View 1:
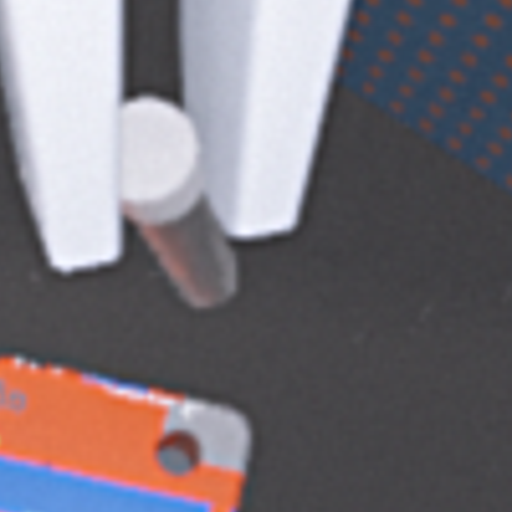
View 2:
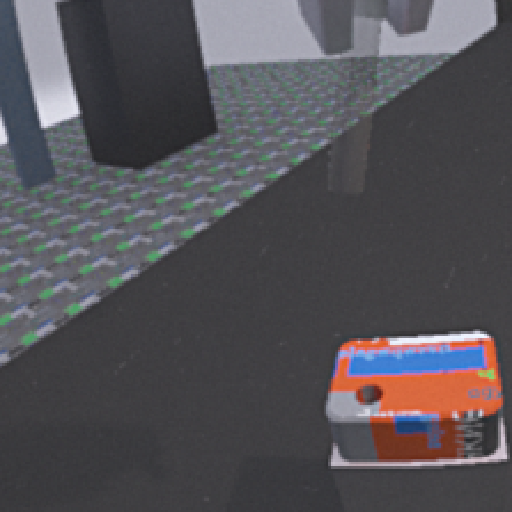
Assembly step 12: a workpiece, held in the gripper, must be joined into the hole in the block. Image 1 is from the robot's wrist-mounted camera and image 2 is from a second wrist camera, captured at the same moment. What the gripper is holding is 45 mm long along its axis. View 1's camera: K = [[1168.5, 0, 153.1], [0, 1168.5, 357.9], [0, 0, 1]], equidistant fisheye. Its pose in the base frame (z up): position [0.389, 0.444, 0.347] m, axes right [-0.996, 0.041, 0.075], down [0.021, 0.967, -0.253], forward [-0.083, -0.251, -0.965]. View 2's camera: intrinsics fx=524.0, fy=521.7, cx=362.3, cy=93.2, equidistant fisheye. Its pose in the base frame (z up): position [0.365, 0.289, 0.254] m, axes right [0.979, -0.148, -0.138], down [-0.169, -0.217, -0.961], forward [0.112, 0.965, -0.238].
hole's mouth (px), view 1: [179, 452]
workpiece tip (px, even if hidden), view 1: [207, 278]
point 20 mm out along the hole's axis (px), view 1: [190, 432]
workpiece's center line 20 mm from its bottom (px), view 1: [183, 231]
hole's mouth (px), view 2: [368, 393]
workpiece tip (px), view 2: [344, 189]
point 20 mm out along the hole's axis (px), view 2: [359, 348]
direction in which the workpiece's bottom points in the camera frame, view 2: [-0.10, 0.98, 0.16]
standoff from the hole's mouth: 75.0 mm
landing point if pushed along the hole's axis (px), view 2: [384, 412]
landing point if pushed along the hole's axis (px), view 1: [160, 404]

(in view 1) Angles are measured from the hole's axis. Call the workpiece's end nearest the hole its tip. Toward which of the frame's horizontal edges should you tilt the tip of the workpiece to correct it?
Toward the bottom edge

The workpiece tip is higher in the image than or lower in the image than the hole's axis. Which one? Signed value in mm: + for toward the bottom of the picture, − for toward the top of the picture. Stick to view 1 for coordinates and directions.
-9.2

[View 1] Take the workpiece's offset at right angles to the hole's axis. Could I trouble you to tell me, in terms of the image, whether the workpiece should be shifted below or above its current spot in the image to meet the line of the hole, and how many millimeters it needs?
Below, 9.2 mm

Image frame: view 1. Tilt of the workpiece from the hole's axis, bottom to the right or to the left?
right

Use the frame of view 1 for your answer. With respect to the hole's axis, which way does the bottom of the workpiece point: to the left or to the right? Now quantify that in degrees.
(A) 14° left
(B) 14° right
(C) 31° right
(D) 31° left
B

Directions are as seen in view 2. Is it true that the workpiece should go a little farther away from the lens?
Yes

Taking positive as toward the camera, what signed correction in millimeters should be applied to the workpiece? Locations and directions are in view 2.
-9.2 mm
